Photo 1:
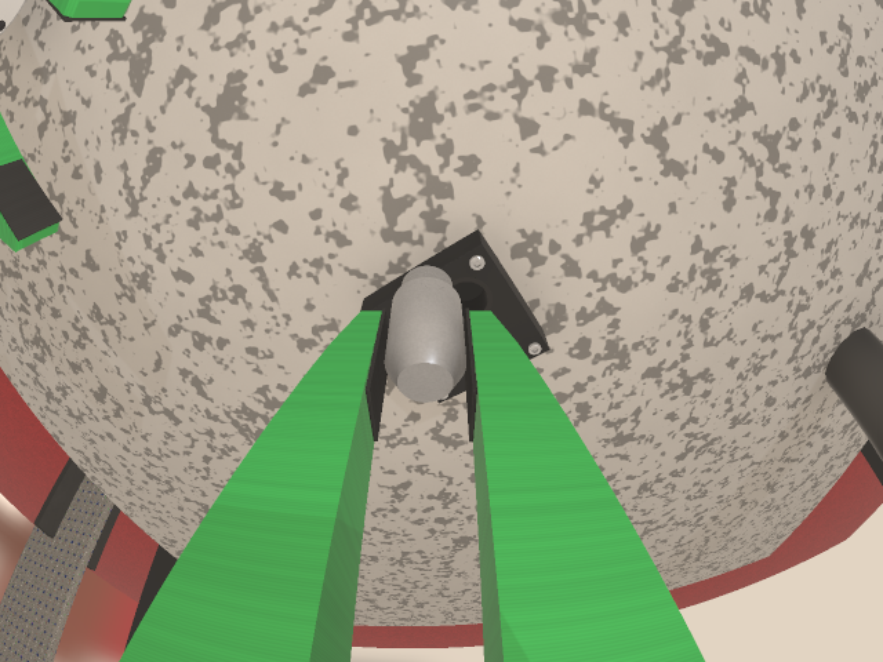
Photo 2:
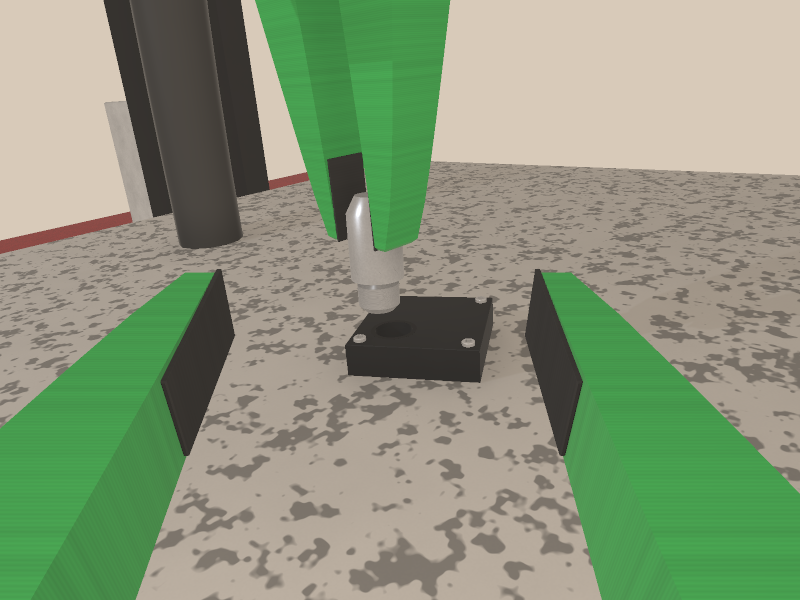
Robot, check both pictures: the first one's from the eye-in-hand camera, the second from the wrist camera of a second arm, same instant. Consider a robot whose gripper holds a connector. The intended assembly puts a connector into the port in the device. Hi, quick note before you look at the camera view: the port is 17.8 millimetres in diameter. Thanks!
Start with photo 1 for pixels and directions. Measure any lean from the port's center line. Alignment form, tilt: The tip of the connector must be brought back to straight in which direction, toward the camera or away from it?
The tip must be brought back 2° away from the camera.

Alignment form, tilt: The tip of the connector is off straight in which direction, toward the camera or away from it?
The tip is off straight by 2° toward the camera.

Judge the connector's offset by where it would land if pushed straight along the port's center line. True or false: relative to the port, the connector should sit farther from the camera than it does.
True

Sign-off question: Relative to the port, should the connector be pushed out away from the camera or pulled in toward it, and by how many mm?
Out away from the camera, 20.4 mm

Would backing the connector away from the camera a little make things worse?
No

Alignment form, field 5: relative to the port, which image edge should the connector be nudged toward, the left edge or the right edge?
Right edge
